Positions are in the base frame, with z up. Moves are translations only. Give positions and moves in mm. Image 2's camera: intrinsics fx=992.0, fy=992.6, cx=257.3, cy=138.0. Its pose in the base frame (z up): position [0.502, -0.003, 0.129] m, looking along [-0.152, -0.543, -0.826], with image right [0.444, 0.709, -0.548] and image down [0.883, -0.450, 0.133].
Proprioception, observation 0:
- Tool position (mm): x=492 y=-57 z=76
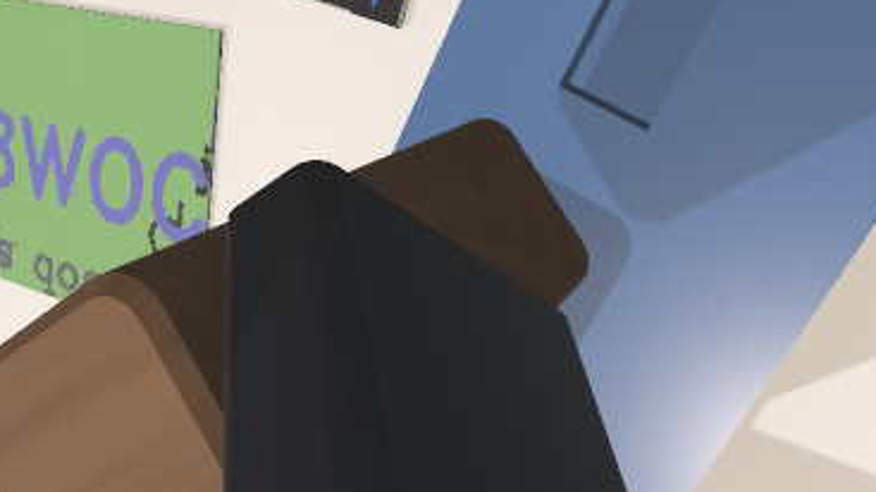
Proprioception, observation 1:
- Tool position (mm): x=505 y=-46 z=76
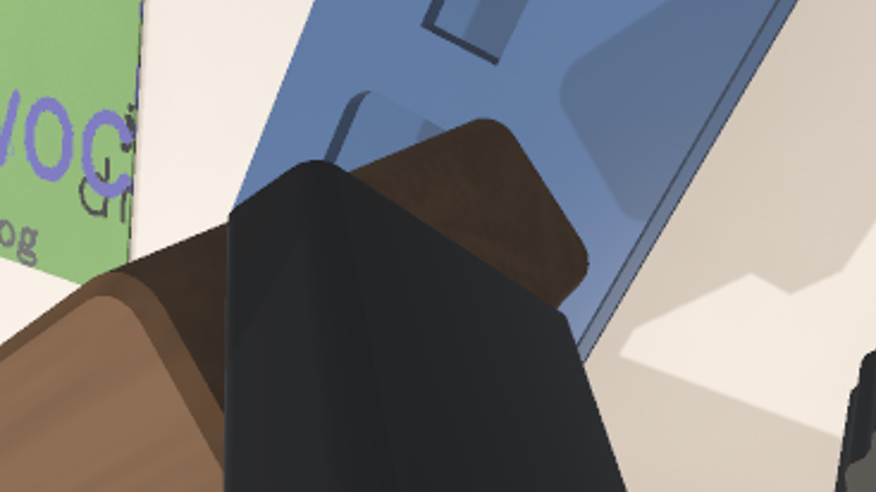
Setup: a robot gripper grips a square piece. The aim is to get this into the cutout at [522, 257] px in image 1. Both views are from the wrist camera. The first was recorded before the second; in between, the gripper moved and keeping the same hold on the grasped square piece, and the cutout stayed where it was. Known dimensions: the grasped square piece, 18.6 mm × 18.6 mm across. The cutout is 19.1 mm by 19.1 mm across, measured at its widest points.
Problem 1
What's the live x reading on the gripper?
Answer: 505 mm

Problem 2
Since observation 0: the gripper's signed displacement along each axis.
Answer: x=13 y=11 z=0
